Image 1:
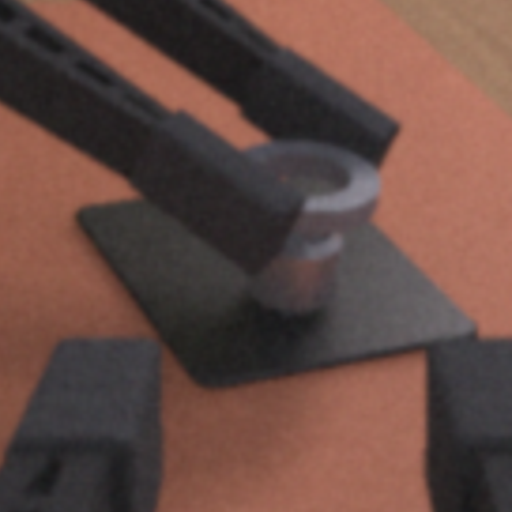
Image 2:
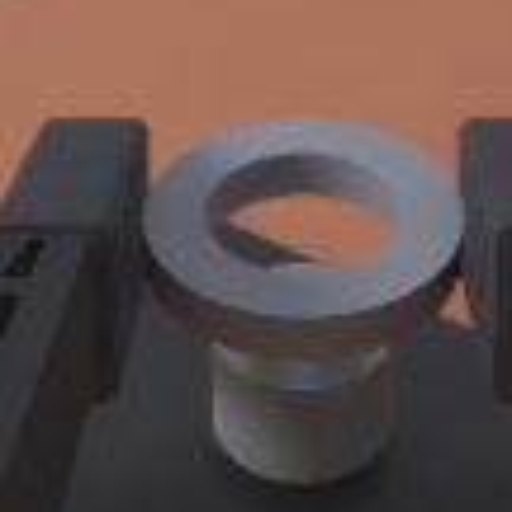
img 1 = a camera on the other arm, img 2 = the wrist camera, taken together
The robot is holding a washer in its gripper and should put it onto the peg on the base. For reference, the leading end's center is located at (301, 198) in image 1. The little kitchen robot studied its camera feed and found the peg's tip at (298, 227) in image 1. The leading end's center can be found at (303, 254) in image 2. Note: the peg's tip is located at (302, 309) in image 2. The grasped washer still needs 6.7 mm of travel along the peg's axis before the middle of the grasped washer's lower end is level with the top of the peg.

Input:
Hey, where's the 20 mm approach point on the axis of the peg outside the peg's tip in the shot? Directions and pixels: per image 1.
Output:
(308, 136)

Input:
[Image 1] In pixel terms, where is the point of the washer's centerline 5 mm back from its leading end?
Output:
(304, 175)

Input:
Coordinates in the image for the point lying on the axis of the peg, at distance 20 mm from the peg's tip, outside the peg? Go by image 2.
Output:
(302, 139)

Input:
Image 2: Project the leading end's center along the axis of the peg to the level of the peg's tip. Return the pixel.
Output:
(303, 308)

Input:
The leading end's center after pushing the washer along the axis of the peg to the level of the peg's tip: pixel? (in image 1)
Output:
(298, 227)
